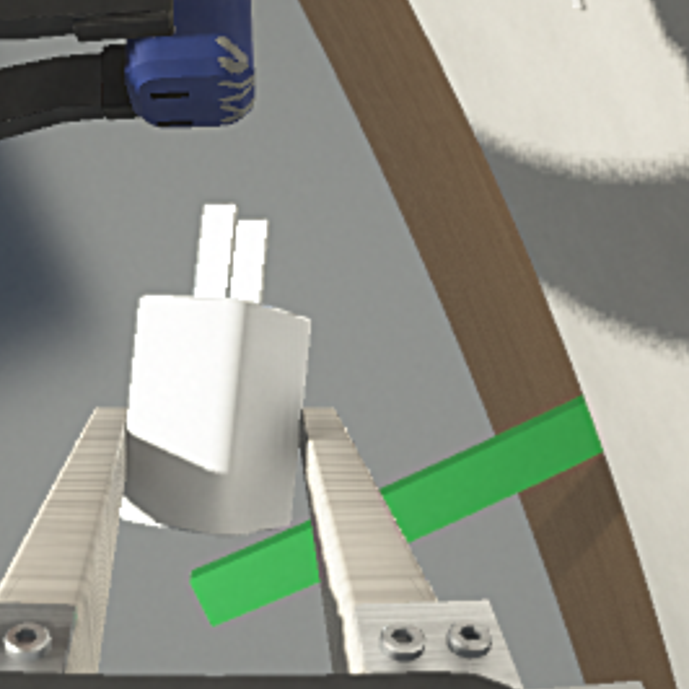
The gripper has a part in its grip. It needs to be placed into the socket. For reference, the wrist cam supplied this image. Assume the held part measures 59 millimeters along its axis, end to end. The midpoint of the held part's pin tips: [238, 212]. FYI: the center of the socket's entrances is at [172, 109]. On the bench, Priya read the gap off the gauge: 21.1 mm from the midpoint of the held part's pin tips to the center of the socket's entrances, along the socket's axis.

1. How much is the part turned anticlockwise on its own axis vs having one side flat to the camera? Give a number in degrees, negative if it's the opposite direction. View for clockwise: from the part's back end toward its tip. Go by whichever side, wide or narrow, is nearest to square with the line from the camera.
30

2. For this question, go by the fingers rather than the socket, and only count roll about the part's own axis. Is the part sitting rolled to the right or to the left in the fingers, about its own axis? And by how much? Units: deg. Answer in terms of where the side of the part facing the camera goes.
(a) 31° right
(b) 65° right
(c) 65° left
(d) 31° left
d

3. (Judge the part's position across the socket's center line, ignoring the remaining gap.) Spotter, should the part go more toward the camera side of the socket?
Yes

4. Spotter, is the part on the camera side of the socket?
No

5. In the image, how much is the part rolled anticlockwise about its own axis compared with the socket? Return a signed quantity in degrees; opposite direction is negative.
28

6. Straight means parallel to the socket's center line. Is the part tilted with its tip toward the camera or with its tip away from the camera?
It's tilted 7° with its tip toward the camera.

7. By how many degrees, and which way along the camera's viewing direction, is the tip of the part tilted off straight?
7° toward the camera

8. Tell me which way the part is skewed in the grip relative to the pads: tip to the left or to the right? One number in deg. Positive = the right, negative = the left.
6
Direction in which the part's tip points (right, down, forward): [0.10, -0.99, -0.03]
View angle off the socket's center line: 64°
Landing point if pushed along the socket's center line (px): [234, 113]
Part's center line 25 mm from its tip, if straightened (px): [242, 340]
